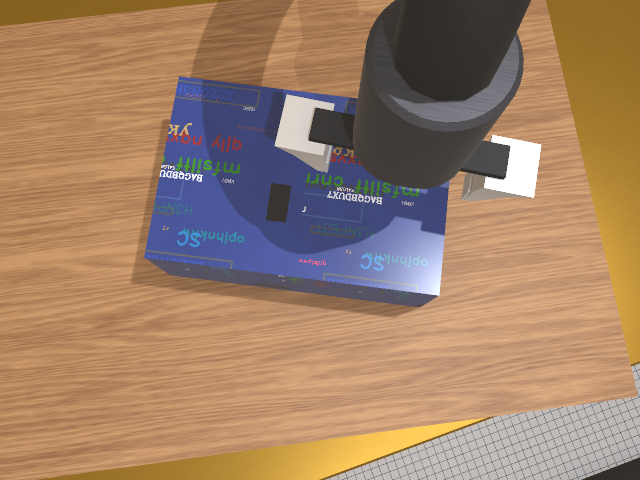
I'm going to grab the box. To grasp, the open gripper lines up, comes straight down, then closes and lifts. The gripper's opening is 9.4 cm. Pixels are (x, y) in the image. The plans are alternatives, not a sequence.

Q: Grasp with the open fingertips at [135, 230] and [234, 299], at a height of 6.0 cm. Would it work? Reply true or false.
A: false

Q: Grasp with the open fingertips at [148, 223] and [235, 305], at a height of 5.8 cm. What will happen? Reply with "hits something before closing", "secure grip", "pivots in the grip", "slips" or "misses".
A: slips
